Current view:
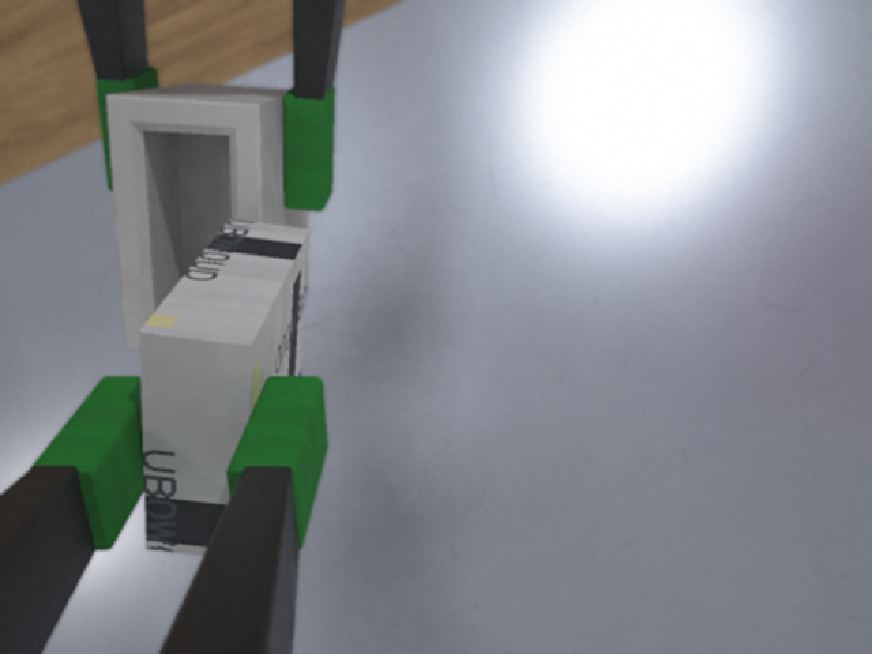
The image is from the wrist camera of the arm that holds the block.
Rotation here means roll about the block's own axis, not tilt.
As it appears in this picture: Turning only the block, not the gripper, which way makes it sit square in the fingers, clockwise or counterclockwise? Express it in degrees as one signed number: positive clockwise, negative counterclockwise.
-8

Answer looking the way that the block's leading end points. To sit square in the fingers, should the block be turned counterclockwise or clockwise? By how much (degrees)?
Counterclockwise, 8°
